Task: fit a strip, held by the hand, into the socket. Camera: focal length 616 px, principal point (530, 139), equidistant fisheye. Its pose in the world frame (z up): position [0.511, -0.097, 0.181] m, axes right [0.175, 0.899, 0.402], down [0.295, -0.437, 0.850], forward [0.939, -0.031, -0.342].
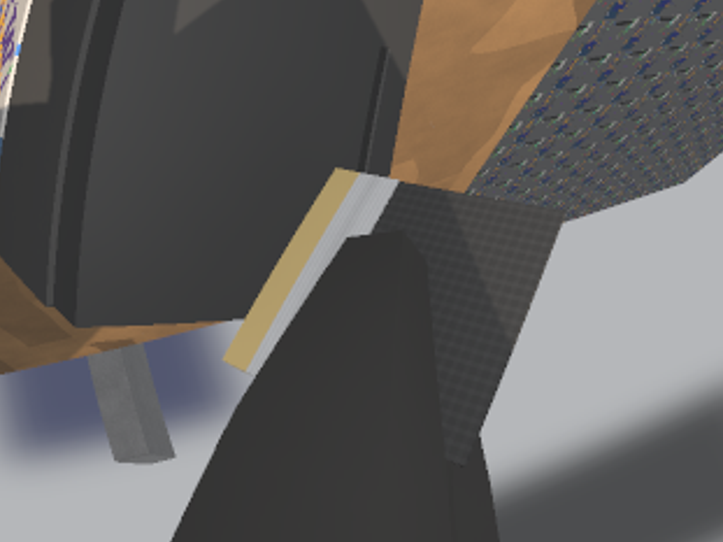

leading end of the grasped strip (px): (282, 260)
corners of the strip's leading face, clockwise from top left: (335, 169), (338, 174), (228, 361), (223, 358)
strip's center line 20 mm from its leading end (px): (421, 304)
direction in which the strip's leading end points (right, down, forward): [-0.92, -0.12, 0.38]
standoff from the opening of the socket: 3.6 mm
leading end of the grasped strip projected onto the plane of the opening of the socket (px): (264, 253)
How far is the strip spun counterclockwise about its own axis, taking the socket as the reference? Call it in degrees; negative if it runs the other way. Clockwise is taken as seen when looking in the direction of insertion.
-34
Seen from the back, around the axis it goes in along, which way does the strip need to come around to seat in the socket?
Counterclockwise
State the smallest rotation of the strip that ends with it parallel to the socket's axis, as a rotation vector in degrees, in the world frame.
[1, -3, 4]
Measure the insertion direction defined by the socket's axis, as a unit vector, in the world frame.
[0.24, -0.76, -0.60]
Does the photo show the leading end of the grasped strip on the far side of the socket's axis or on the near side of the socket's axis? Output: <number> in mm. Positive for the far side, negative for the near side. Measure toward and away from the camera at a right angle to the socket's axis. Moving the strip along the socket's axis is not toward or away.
-14.2
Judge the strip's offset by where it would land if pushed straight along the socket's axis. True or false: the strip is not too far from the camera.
True
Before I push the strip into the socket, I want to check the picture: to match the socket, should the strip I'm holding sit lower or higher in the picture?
higher
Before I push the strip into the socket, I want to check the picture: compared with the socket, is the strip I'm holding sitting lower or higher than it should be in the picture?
lower
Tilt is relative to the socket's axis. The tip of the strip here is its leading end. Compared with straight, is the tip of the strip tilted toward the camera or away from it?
The tip is tilted 5° toward the camera.
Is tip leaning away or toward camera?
toward
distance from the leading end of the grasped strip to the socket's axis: 22.2 mm
